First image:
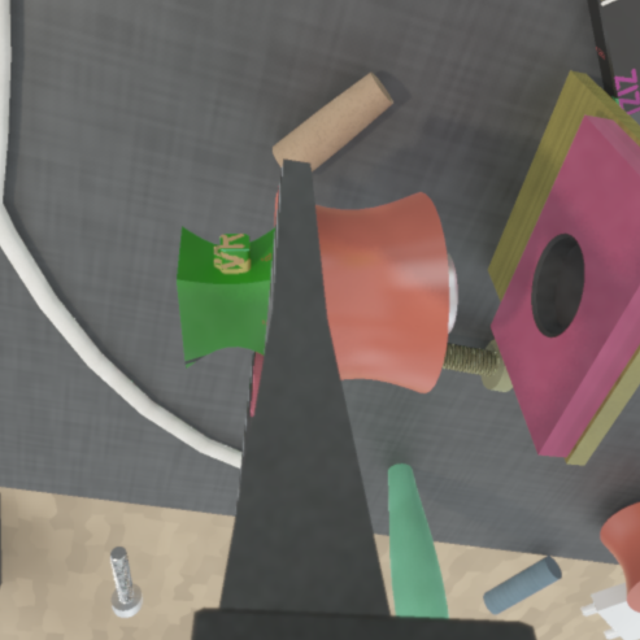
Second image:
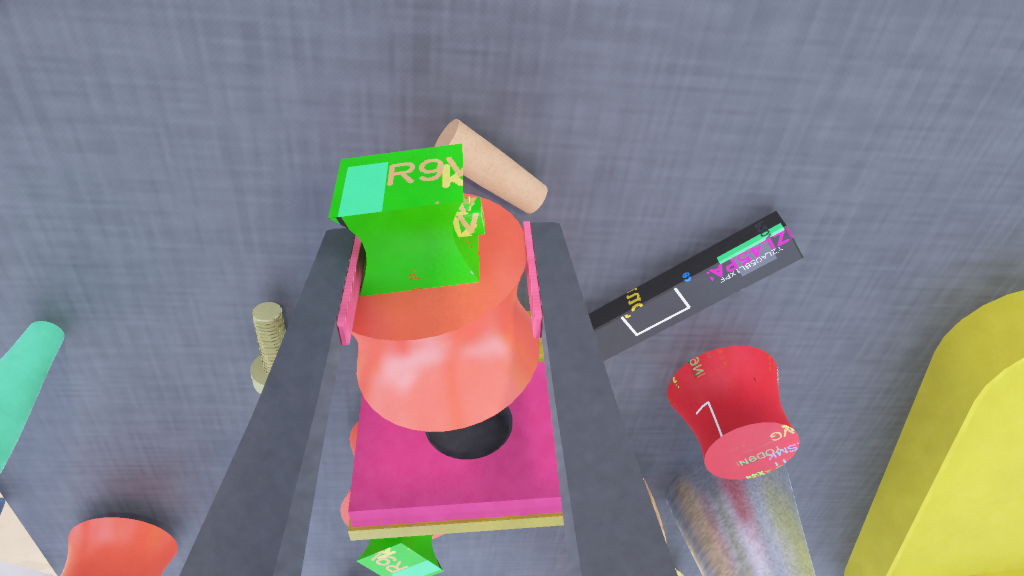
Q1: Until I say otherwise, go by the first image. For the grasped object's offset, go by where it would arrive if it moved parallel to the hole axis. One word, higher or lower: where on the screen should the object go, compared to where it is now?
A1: higher

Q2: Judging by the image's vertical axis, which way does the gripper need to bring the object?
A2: Up

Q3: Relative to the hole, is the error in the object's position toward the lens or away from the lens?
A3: Toward the lens

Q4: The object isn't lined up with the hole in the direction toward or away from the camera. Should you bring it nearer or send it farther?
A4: Farther

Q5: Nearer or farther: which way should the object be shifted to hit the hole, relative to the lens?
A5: Farther

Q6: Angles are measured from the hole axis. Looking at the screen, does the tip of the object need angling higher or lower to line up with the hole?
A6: Lower

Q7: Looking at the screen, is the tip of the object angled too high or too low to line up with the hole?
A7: Too high
